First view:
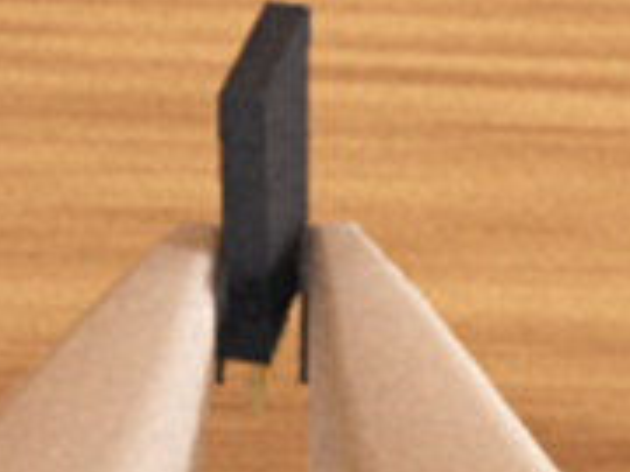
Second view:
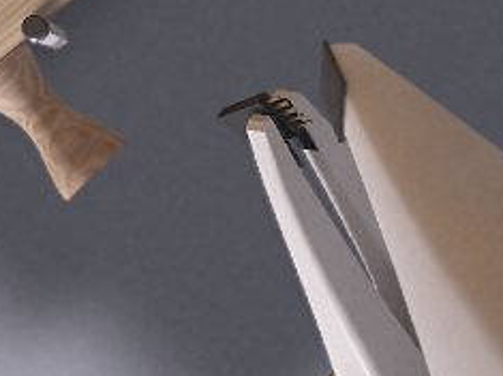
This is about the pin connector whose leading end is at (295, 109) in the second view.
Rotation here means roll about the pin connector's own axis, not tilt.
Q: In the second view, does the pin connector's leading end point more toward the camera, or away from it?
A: toward
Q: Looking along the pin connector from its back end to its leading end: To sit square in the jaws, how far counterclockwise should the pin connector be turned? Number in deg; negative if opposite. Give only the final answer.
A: 13.2
